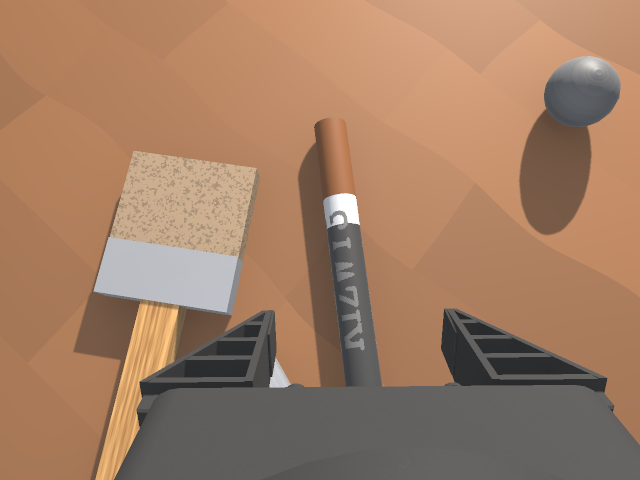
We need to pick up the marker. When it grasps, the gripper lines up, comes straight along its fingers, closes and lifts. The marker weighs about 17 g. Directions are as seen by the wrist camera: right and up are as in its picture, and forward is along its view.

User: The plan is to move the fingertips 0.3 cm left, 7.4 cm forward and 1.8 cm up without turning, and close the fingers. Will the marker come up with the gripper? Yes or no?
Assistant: Yes
